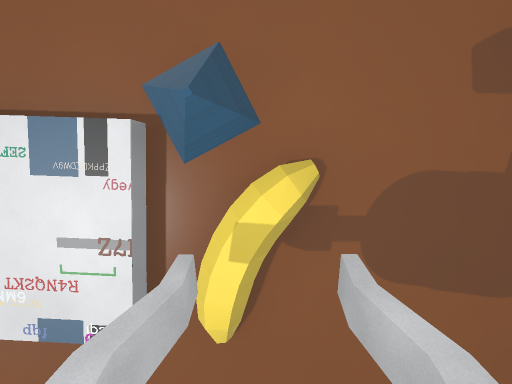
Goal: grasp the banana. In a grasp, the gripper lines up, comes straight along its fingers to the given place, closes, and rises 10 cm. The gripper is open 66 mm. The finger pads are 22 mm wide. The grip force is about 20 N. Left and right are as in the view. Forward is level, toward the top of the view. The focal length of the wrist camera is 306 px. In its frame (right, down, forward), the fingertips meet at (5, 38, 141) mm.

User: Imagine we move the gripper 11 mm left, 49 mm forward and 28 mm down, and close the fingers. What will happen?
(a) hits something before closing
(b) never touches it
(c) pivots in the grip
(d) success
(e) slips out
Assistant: b

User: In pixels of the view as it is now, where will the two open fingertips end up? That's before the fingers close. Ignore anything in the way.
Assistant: (185, 165) and (308, 164)
